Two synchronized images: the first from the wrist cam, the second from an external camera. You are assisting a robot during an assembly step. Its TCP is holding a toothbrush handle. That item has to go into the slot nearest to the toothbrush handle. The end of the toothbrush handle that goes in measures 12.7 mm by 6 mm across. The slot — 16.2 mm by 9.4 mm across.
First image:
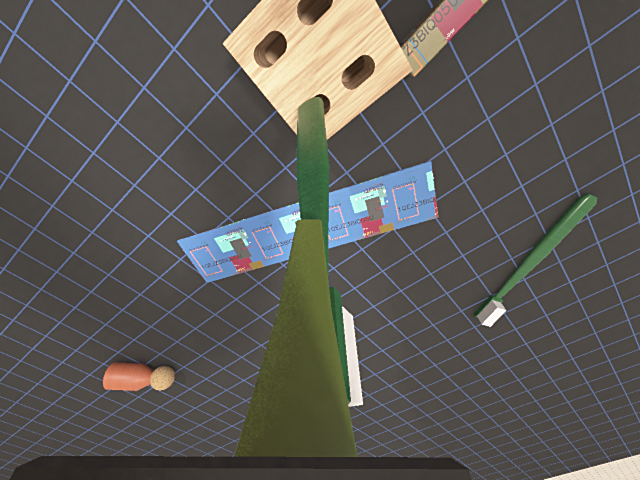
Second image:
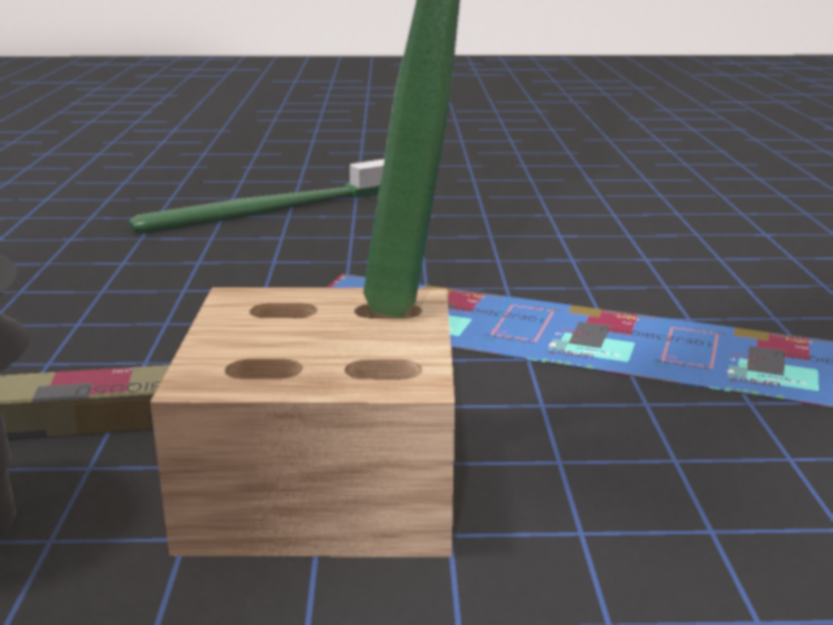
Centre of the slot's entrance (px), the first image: (315, 109)
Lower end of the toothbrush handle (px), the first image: (310, 102)
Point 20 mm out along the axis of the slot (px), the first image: (314, 118)
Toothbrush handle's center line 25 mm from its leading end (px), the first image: (311, 131)
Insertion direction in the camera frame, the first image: [-0.01, -0.55, 0.84]
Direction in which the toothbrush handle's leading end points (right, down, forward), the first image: [-0.04, -0.77, 0.64]
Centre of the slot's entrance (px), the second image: (388, 310)
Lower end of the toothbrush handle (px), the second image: (386, 314)
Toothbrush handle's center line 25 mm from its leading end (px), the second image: (404, 207)
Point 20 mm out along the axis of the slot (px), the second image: (387, 230)
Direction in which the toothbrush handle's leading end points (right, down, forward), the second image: [-0.17, 0.97, 0.15]
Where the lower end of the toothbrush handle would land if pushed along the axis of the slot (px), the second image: (386, 317)
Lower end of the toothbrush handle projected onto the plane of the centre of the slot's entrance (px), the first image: (310, 102)
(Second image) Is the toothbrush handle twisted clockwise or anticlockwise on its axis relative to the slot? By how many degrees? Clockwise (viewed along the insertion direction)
9 degrees clockwise
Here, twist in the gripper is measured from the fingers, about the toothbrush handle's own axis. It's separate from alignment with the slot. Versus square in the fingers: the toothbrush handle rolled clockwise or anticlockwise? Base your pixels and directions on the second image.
Anticlockwise
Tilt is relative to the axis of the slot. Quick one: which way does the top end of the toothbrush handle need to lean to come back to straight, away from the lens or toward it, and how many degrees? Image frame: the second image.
Toward the lens, 14°
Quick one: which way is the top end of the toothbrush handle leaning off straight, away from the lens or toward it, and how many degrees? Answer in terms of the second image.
Away from the lens, 14°
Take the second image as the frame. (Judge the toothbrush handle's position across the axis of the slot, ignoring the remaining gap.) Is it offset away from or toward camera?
Toward
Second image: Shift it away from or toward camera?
Away
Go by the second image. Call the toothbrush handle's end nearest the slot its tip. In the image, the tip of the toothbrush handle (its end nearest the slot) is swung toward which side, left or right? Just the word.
left
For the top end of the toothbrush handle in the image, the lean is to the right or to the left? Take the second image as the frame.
right
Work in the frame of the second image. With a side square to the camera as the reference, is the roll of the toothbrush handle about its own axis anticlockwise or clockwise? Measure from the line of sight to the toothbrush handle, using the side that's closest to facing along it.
Clockwise
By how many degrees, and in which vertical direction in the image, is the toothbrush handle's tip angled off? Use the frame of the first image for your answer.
17° up
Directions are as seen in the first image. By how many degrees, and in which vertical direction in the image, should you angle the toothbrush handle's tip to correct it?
17° down
